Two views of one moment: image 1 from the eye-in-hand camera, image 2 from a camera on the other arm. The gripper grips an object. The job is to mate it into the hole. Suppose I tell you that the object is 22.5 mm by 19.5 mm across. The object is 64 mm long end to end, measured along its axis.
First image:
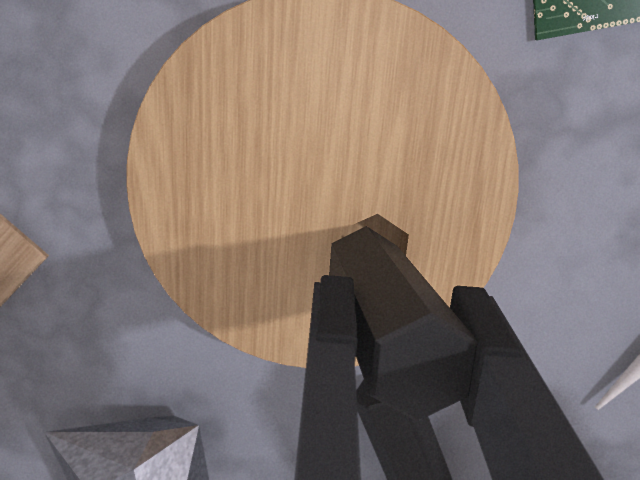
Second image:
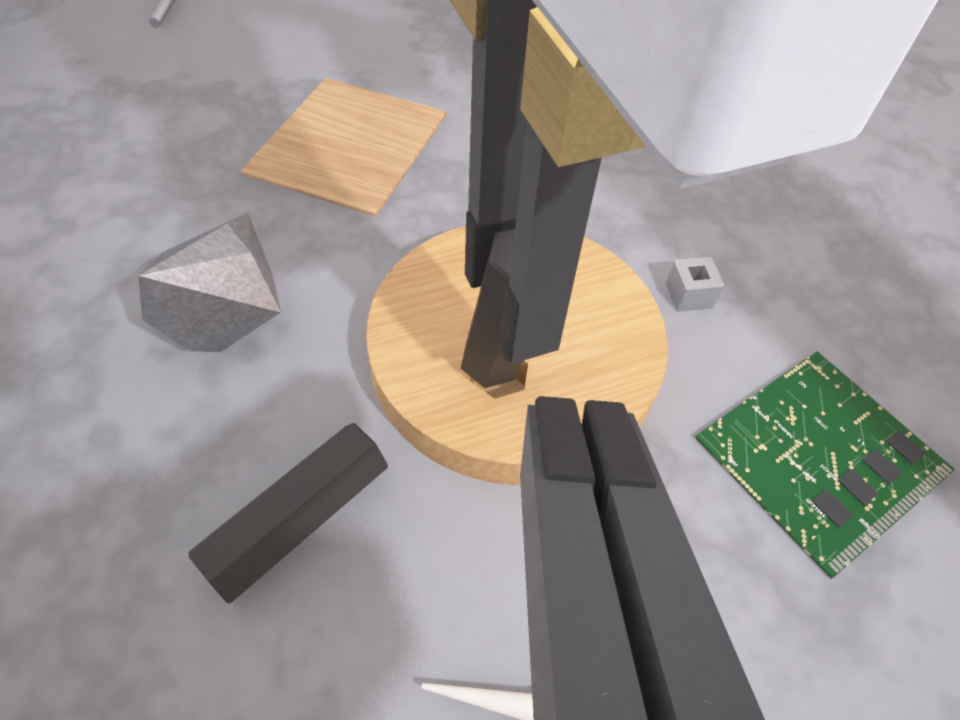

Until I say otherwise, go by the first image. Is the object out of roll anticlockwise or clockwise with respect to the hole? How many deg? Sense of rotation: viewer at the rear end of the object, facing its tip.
0 deg
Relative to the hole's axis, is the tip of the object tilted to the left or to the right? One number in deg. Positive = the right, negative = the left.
-8
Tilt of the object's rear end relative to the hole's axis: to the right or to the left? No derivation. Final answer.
Right
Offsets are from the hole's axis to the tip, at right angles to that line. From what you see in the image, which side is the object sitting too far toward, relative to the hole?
The left
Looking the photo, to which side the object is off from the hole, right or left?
Left
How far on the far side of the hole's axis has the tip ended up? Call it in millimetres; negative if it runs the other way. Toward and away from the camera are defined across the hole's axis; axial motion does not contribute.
2
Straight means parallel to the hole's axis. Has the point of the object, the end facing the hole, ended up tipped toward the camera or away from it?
Away from it
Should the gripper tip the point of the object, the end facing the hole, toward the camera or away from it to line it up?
Toward the camera
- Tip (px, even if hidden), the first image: [362, 262]
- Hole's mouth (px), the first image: [373, 249]
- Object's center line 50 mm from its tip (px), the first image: [405, 336]
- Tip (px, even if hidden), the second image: [489, 362]
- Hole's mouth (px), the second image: [499, 372]
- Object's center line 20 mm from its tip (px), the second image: [499, 334]
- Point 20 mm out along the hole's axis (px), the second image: [503, 339]
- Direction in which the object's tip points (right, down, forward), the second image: [-0.15, 0.49, 0.86]
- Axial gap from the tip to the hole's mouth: 3 mm
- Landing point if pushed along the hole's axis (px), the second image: [488, 367]
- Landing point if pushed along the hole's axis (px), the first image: [361, 257]
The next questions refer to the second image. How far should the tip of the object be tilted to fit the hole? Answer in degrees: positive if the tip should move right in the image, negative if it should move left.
+7°
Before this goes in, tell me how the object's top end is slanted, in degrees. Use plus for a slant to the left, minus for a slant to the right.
-7°
